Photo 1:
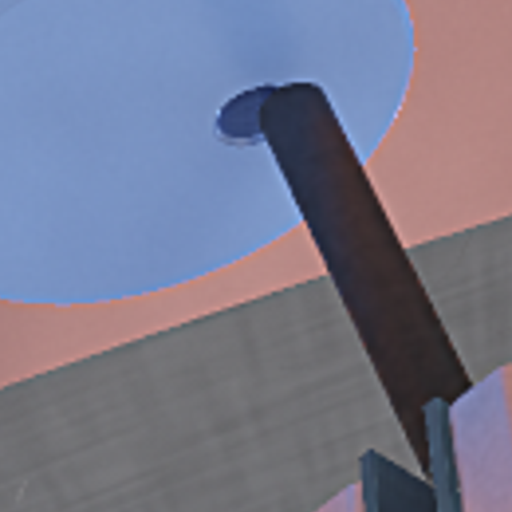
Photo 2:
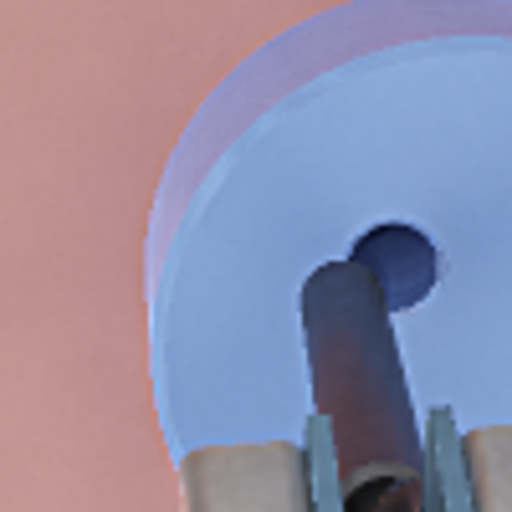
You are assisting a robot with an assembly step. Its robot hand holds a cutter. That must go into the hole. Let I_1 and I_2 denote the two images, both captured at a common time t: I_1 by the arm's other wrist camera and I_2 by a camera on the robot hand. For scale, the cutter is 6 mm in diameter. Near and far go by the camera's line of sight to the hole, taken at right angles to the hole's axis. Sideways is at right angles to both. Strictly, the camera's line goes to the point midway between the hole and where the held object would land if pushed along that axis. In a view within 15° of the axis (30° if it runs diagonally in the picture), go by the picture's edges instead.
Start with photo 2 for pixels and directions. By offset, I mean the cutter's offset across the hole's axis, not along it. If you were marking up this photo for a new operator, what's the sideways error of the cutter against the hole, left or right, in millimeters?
Left, 4.2 mm
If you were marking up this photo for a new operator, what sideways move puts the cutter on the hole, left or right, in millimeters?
Right, 4.2 mm
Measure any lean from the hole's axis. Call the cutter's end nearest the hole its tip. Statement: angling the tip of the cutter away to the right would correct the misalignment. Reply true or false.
false
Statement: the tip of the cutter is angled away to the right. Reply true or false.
true
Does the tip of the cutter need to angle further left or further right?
Further left
